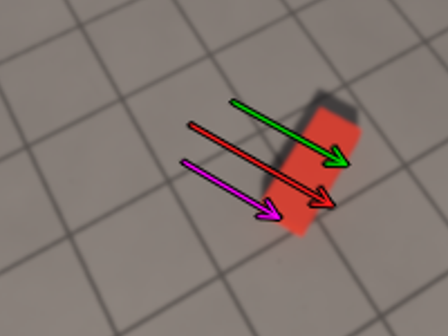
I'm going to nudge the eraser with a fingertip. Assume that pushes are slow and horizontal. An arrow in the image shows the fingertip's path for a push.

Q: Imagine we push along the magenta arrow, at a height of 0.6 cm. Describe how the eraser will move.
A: It slides, and turns counterclockwise by about 25° (seen from above).
